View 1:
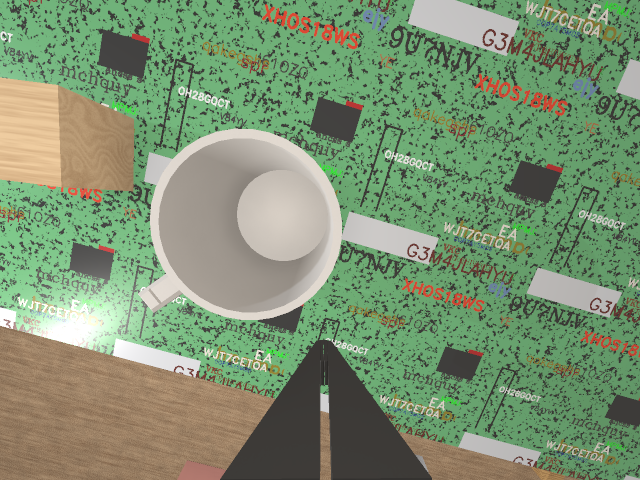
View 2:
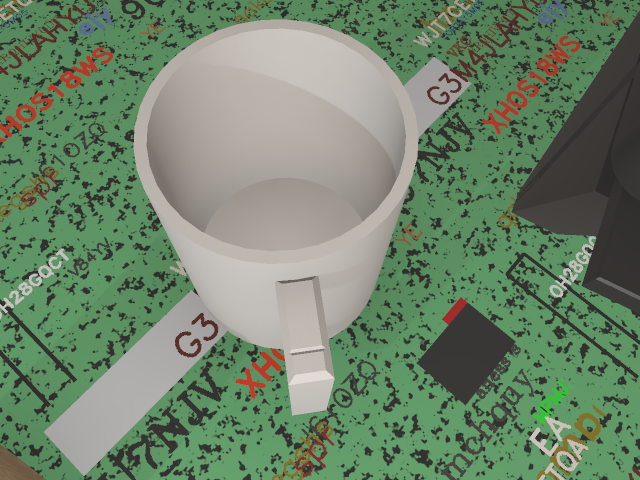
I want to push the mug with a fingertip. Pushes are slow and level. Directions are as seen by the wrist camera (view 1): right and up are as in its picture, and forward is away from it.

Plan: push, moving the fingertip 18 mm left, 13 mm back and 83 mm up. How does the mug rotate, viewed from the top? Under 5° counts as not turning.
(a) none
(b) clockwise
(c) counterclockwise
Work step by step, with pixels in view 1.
The push goes from (323, 351) to (293, 214).
In view 1, it goes mostly up.
The center of mass is at (264, 225). Projected to the push's height, it's at (258, 228).
The push's line passes right of the center of mass.
Pushing up, right of the center of mass, turns it counterclockwise.
Answer: c
